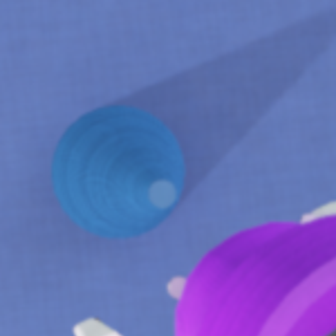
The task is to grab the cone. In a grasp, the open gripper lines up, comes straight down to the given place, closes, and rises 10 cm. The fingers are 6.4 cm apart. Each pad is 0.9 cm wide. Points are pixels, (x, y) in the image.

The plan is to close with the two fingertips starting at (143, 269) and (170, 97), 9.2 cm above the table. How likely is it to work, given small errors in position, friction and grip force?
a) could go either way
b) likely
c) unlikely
b
